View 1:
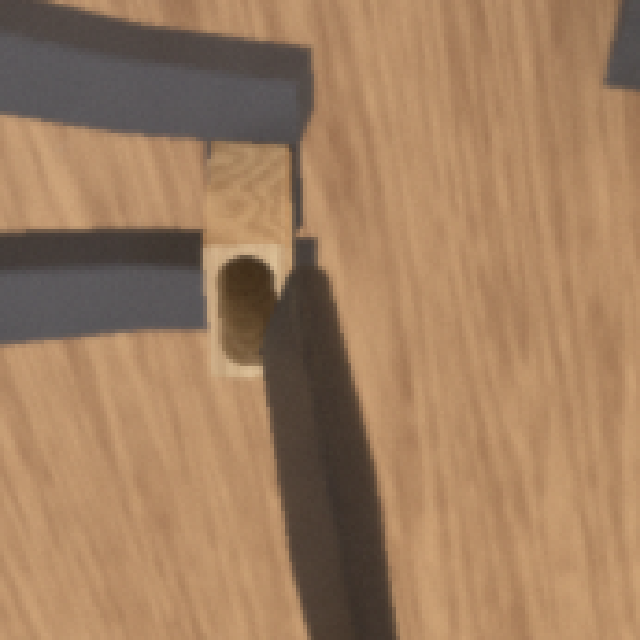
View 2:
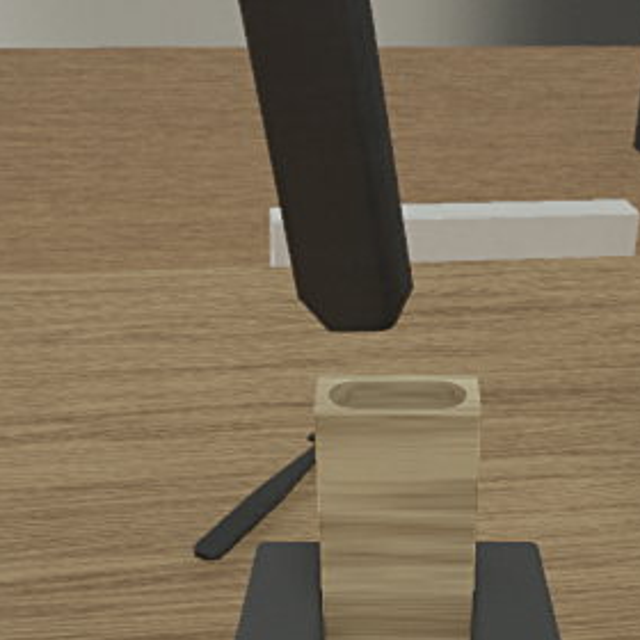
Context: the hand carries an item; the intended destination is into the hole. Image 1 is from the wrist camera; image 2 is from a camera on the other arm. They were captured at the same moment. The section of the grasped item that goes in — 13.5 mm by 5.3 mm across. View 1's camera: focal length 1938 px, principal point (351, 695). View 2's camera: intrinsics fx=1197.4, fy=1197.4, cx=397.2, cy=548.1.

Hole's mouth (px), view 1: (248, 312)
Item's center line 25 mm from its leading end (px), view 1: (309, 396)
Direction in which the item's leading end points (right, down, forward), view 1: [-0.10, -0.55, 0.83]

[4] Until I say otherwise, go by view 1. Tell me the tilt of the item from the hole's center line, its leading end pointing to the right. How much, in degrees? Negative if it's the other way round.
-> -4.0
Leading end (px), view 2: (360, 326)

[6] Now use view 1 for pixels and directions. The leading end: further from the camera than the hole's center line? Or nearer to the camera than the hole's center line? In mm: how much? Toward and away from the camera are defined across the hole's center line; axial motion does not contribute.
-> 4.3 mm nearer

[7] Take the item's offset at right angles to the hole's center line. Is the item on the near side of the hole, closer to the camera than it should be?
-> Yes

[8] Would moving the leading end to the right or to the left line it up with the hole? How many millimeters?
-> 5.1 mm left

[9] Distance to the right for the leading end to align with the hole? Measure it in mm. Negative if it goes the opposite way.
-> -5.1

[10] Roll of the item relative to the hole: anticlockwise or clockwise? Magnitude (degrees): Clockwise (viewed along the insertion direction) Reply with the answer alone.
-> 22.1 deg clockwise
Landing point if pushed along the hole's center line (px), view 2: (361, 372)
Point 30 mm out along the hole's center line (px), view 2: (397, 108)
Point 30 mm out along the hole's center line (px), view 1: (242, 459)
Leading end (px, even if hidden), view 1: (292, 305)
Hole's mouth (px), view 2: (397, 394)
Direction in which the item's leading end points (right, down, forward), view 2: [0.15, 0.86, 0.49]
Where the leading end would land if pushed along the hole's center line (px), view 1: (292, 281)

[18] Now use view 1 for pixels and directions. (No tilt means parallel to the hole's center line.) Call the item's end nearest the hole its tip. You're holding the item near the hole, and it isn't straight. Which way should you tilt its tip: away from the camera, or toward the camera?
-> toward

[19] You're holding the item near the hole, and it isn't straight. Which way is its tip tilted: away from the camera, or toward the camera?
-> away

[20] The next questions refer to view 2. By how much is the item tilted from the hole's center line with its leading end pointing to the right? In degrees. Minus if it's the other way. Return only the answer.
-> 8.7

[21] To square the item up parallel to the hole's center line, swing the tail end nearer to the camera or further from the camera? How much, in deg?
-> 4.7 deg nearer
